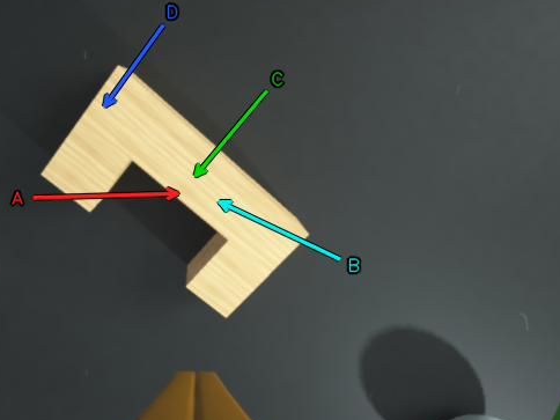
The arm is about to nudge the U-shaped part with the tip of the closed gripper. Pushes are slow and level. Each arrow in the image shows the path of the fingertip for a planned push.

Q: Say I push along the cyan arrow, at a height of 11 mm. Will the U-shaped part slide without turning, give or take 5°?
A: Yes.

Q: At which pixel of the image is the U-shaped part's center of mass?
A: (186, 189)

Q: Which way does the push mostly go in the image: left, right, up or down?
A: left

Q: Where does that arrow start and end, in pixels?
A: From (339, 258) to (220, 202)
